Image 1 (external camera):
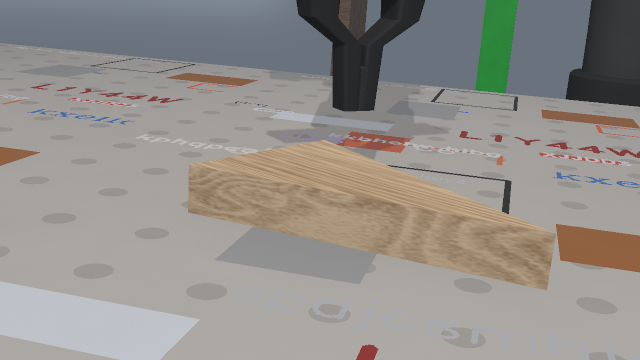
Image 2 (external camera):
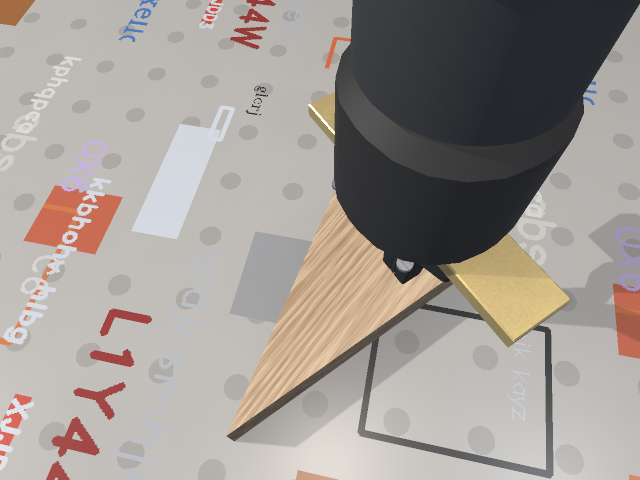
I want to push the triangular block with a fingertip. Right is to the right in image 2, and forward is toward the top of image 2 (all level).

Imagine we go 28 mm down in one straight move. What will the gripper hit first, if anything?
The triangular block
